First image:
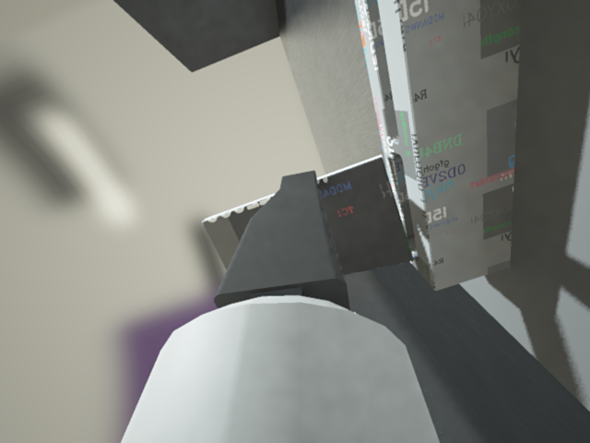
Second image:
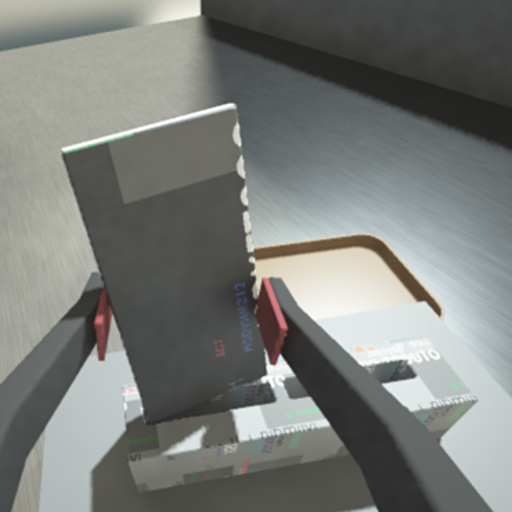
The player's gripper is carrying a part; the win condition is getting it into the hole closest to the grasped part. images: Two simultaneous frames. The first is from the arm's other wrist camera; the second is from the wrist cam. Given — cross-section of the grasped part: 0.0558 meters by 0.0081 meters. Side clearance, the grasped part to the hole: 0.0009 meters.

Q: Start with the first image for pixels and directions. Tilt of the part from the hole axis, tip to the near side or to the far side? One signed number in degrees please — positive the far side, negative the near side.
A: -18
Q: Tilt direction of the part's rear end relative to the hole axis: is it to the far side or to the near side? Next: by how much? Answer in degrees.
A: 18° to the far side
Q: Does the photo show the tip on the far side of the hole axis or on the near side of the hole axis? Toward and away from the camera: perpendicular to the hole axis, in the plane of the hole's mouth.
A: far side
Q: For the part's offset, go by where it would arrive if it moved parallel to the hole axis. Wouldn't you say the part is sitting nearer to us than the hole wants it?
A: No
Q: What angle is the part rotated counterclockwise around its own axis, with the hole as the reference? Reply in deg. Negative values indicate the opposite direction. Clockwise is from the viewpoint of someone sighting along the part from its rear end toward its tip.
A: 12
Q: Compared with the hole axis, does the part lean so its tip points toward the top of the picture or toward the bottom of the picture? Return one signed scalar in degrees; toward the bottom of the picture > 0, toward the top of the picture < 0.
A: 4
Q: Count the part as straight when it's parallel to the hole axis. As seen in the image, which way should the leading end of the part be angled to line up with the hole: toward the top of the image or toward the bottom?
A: top
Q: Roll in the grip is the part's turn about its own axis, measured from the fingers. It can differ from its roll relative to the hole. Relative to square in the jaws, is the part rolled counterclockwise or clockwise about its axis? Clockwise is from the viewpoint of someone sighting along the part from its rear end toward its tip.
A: counterclockwise
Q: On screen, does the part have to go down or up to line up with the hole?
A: Down
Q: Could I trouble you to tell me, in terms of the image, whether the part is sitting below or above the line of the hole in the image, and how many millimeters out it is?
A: Above, 1.7 mm
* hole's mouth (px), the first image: (405, 210)
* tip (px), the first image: (398, 209)
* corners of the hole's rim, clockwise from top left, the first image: (391, 151), (401, 156), (418, 262), (408, 251)
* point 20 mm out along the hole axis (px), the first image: (365, 224)
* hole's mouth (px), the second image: (208, 402)
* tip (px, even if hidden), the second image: (207, 393)
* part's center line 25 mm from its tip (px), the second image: (197, 348)
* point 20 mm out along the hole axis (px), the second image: (208, 377)
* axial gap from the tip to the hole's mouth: 2.2 mm
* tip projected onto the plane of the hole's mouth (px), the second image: (207, 396)
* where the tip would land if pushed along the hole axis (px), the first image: (402, 207)
